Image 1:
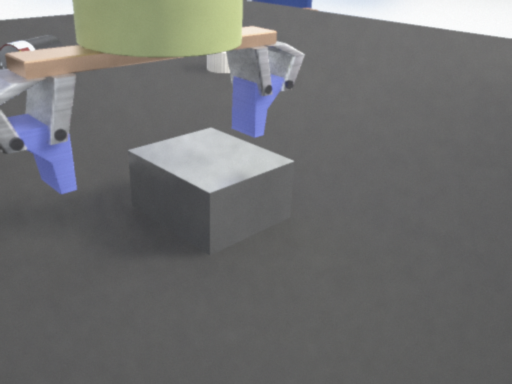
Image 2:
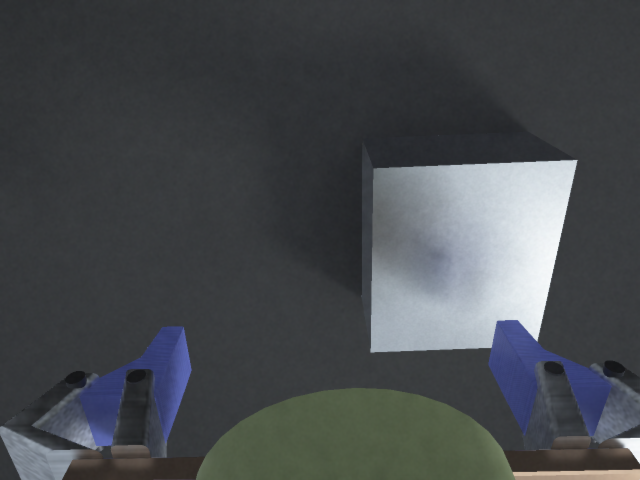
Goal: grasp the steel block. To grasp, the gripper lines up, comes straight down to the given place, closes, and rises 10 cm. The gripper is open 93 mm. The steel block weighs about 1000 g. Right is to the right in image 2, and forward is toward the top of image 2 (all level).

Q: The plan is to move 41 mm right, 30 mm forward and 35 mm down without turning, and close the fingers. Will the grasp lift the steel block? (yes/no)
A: yes

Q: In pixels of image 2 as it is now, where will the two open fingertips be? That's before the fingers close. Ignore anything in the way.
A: (322, 211) and (591, 206)
